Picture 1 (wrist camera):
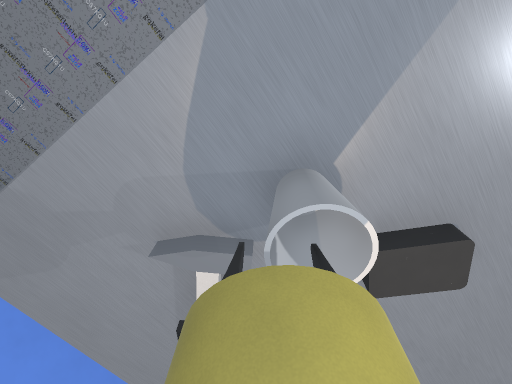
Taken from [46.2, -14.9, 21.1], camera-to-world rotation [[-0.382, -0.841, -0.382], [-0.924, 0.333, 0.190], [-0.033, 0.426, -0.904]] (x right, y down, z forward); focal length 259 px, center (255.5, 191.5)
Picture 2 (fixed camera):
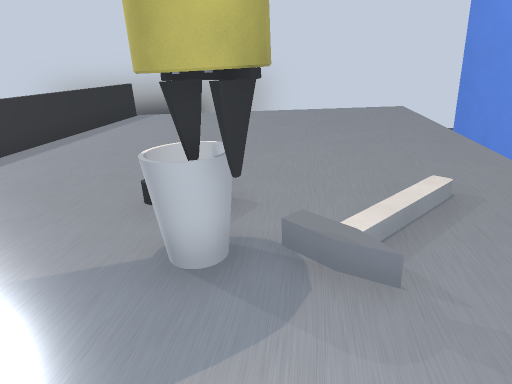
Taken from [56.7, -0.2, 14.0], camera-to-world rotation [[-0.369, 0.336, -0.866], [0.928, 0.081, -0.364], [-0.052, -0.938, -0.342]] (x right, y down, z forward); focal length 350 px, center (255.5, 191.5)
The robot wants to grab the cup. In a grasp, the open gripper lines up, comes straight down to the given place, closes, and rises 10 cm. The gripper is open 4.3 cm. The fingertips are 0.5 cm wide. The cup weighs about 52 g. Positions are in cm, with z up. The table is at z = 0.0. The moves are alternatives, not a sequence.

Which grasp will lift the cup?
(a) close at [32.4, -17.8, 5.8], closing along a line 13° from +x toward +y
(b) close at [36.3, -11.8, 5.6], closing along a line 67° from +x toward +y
(b)

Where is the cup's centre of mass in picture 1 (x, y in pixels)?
[309, 216]

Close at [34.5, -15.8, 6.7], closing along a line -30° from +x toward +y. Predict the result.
A finger hits the cup on the way in.
